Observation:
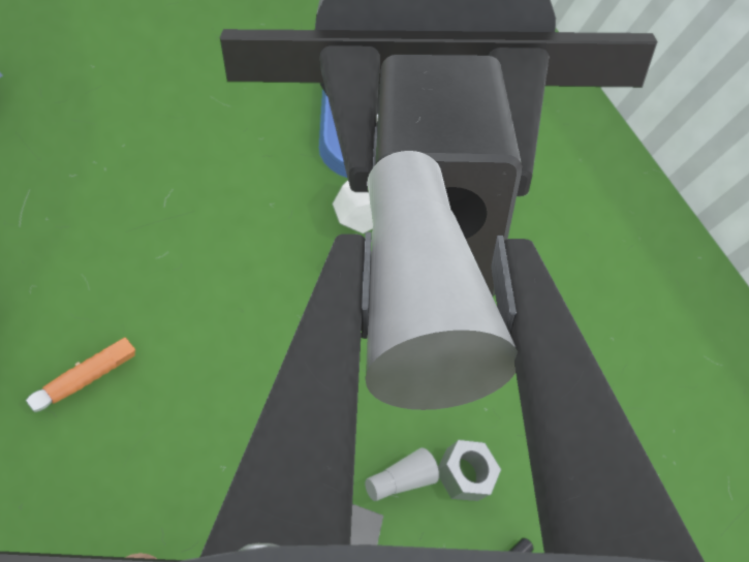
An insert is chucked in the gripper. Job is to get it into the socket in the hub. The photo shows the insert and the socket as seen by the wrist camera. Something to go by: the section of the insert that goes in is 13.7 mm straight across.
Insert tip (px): (403, 178)
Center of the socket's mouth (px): (450, 215)
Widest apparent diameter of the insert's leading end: 71 px
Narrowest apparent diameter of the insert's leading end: 51 px
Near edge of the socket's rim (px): (450, 187)
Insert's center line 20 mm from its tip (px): (420, 261)
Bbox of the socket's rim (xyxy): [414, 187, 486, 242]
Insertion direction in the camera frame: [0.06, -0.71, 0.70]
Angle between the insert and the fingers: 10°
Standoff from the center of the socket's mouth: 1 mm
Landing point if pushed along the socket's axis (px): (403, 174)

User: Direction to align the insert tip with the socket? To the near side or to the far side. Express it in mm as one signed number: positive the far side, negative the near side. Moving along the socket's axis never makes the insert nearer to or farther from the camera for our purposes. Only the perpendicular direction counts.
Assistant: 11

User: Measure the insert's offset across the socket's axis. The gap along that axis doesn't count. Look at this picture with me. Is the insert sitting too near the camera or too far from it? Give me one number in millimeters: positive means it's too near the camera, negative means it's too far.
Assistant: +11 mm

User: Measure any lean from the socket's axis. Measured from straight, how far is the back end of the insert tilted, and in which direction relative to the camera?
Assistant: 7°, away from the camera

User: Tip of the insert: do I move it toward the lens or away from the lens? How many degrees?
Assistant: Away from the lens, 7°

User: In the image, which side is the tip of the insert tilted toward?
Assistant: Left

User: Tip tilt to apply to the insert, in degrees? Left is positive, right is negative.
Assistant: -8°
